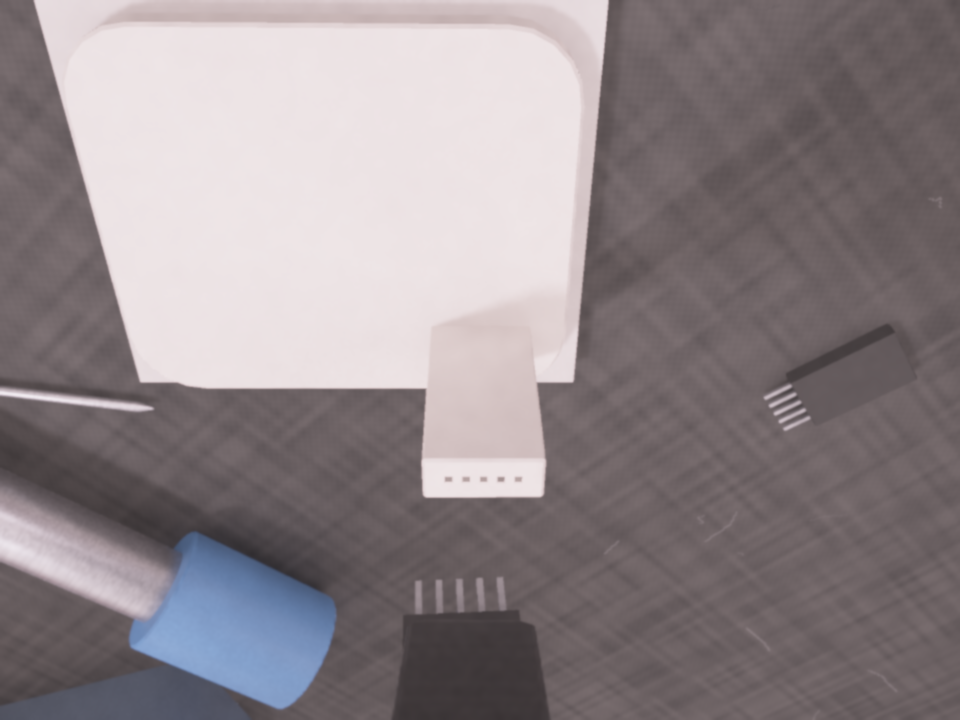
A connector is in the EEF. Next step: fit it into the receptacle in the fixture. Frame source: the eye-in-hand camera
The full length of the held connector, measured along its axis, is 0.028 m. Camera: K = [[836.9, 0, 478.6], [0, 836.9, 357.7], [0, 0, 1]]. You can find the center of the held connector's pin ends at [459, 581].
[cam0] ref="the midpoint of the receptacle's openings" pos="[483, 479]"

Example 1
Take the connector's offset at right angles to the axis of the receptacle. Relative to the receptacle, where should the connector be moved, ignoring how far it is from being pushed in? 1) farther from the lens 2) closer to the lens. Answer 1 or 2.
1

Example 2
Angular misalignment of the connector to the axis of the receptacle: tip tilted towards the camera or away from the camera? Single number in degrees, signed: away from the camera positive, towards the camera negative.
0

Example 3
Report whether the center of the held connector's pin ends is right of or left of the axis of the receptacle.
Left

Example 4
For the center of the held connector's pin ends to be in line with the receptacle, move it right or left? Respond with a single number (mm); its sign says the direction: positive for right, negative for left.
3.4

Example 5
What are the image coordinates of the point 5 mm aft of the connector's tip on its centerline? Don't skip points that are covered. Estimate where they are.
[461, 614]

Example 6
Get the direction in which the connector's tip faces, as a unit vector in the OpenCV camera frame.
[-0.06, -0.58, 0.81]

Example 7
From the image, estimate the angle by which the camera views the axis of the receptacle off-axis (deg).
43

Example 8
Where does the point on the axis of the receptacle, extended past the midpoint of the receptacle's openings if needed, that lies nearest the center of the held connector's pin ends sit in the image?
[486, 588]

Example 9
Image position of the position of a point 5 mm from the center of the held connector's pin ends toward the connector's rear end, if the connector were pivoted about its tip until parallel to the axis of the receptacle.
[458, 614]

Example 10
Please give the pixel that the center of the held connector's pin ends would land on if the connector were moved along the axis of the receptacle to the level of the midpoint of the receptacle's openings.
[460, 472]
